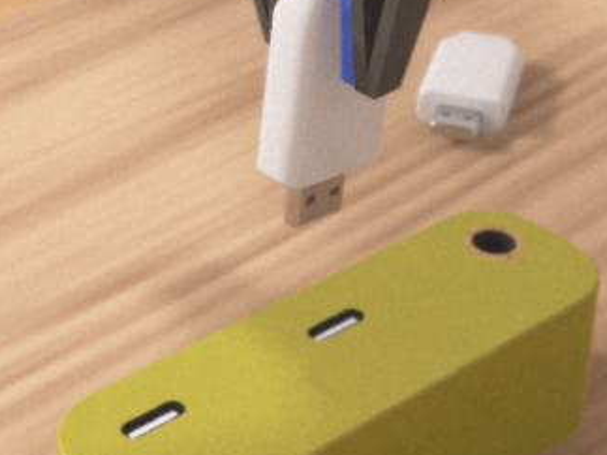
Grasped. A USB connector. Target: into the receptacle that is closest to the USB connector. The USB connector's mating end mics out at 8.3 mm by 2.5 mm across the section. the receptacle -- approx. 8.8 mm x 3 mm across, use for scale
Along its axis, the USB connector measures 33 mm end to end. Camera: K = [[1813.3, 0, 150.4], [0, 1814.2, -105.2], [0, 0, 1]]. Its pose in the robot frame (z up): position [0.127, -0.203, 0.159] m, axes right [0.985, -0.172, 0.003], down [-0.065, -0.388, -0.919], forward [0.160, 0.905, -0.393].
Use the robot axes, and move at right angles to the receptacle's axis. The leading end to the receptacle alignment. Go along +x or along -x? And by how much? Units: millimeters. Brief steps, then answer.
Move right ≈ 3.5 mm, along [0.96, -0.28, 0.00]
Move farther from the camera ≈ 8.6 mm, along [0.28, 0.96, 0.00]
x: 3.5 × 0.96 + 8.6 × 0.28 = 5.8 mm
=> 5.8 mm +x

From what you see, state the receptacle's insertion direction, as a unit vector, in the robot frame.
[0.00, 0.00, -1.00]

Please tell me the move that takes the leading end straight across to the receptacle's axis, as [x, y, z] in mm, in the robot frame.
[5.8, 7.2, 0.0]

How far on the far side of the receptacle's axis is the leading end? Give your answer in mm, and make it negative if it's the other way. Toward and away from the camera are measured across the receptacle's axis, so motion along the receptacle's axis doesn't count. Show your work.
Leading end at [312, 215], receptacle at [336, 324]
Gap along the axis ≈ 21.1 mm
Pushed straight in, it lands at [305, 365]
Its miss has a component of 43.4 px closer to the camera
Scale that way ≈ 5.06 px/mm
Offset = 43.4 / 5.06 = 8.6 mm
=> -8.6
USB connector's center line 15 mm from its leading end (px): [326, 100]
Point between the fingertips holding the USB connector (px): [330, 64]
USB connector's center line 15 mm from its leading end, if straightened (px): [317, 101]
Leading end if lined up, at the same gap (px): [343, 177]
